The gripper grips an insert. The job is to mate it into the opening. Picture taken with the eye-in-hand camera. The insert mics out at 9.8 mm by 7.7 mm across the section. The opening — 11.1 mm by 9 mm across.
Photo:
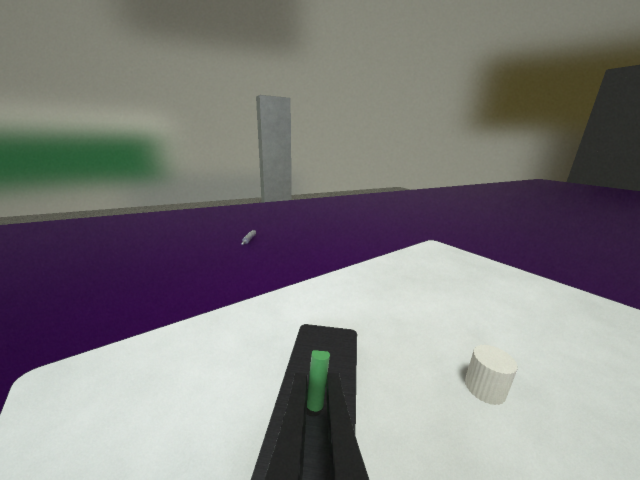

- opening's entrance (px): (313, 406)
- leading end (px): (314, 404)
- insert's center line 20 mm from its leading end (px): (318, 373)
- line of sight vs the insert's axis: 46.5 degrees
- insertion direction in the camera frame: [-0.03, 0.93, 0.36]
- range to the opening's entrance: 17.8 cm
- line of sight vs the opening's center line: 37.0 degrees
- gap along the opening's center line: 2.5 mm
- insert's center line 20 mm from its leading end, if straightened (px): (315, 377)
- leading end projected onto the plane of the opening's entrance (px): (314, 407)
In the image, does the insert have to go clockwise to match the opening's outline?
Yes.
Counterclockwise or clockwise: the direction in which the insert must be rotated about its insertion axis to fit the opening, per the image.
clockwise
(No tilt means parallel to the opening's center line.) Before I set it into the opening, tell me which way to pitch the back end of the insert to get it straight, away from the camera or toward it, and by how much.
Toward the camera by 8.9°
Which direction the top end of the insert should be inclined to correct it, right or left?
It should be inclined to the left.
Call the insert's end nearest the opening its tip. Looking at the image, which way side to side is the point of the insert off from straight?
Left
